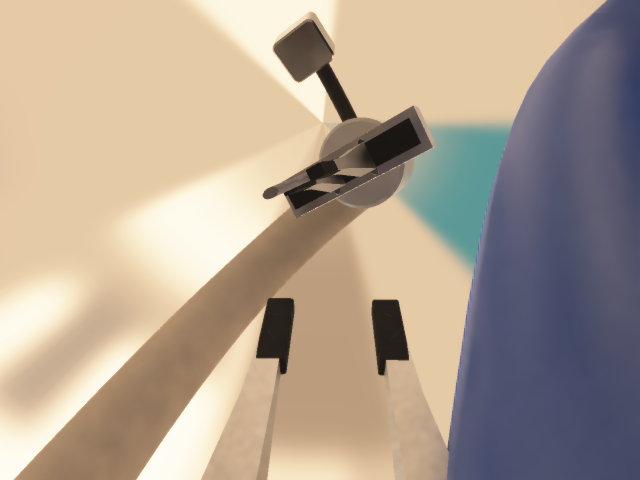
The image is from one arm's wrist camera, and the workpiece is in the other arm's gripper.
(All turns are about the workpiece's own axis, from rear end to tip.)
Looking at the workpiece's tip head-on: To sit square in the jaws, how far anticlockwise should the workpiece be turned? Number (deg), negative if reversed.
0

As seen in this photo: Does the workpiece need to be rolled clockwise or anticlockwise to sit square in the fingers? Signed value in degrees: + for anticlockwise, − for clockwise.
0
